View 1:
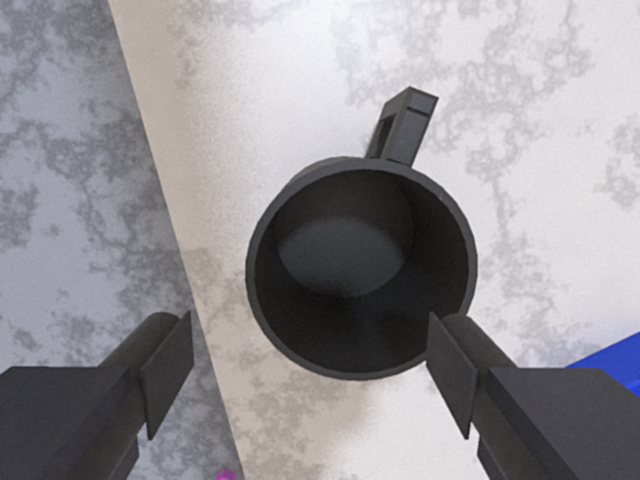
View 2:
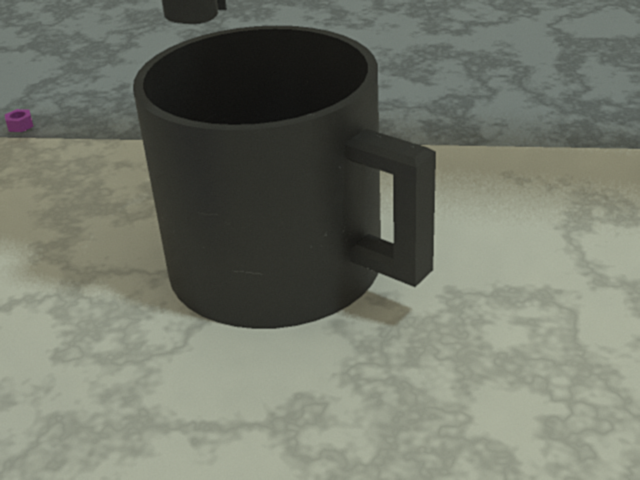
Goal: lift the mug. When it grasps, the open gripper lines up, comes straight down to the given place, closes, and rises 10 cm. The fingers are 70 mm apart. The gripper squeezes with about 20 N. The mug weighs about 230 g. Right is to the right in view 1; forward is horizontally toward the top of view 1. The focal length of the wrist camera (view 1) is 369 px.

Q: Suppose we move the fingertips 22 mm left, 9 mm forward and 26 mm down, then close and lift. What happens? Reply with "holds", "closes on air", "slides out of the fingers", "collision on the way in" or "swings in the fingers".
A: closes on air

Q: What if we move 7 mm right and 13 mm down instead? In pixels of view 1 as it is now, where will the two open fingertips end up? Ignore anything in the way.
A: (227, 318) and (436, 319)

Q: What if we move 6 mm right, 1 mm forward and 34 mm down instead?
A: (236, 293) and (416, 294)
